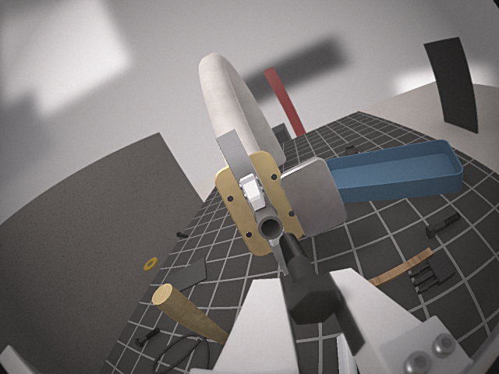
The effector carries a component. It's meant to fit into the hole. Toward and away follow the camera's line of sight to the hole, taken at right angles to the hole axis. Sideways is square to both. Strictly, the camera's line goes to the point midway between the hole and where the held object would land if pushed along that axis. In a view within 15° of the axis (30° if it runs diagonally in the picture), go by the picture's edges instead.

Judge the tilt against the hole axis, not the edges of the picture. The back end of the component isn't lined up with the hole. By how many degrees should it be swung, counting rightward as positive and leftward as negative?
+2°
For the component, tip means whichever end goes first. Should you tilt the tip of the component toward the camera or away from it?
away
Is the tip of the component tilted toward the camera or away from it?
toward
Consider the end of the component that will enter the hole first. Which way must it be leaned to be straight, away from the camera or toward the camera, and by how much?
Away from the camera, 2°
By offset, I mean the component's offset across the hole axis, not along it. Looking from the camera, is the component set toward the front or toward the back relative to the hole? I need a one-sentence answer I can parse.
It is set toward the back.
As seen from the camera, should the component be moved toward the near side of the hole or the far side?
near
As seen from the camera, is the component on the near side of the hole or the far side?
far
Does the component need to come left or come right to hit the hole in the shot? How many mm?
Left, 4.5 mm
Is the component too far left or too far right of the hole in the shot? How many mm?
Right, 4.5 mm
